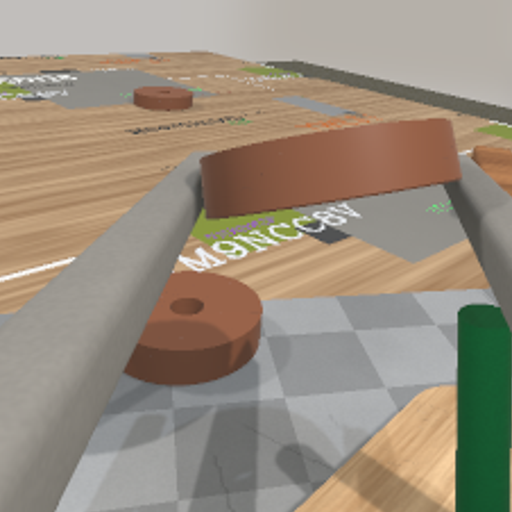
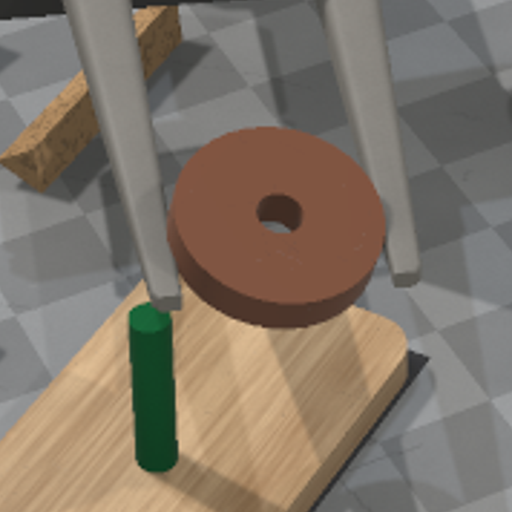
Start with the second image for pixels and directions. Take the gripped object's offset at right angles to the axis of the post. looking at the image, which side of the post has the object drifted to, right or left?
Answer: right

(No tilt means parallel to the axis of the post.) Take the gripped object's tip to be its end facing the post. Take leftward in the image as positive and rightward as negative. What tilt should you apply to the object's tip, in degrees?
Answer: -10°

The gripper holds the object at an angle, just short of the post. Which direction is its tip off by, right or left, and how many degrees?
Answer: Left, 10 degrees

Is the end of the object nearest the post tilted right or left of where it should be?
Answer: left

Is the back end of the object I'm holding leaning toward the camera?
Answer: Yes.

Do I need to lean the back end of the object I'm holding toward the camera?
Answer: No.
